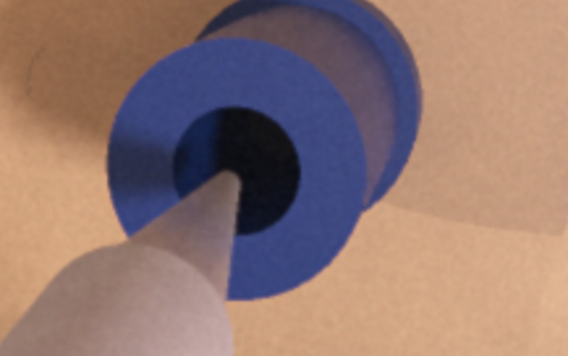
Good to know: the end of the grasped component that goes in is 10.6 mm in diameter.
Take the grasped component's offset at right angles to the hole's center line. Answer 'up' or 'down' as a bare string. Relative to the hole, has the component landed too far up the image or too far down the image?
down
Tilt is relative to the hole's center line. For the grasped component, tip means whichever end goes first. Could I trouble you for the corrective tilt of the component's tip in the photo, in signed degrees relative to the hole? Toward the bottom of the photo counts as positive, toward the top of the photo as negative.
+3°
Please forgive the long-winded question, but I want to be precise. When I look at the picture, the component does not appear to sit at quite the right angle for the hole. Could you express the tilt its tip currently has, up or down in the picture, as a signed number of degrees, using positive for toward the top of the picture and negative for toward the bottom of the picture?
+3°
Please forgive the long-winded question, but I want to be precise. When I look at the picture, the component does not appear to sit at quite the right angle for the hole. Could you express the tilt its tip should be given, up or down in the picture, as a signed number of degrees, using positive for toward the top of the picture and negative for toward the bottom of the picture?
-3°
